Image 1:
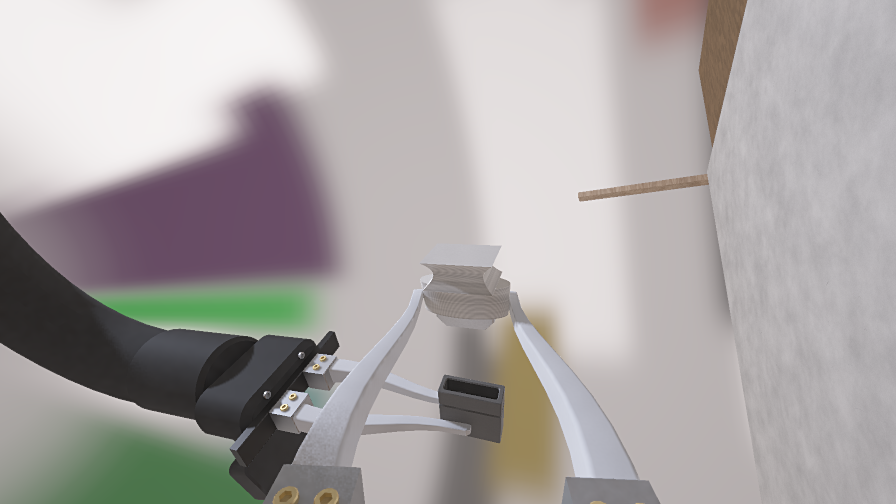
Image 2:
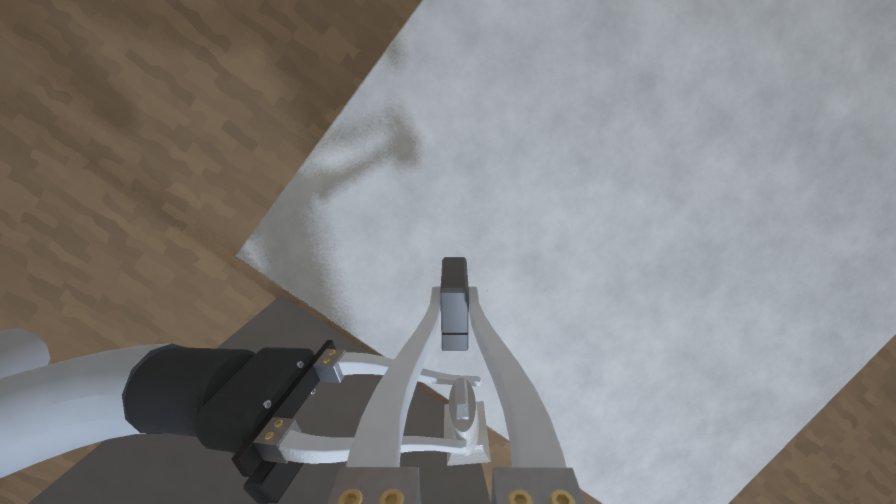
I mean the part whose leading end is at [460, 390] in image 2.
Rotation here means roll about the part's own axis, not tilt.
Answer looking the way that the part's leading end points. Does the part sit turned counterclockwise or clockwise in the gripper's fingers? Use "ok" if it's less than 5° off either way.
clockwise

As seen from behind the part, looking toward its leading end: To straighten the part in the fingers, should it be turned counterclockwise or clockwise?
counterclockwise
